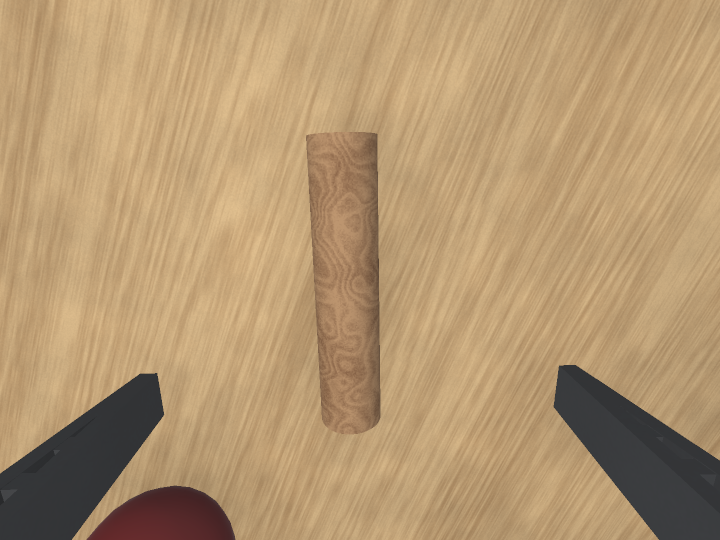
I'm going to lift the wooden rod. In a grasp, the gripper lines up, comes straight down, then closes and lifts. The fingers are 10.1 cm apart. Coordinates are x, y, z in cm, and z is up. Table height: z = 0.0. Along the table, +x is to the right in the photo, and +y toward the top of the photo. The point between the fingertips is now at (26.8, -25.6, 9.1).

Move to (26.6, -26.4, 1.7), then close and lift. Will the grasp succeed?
Yes.
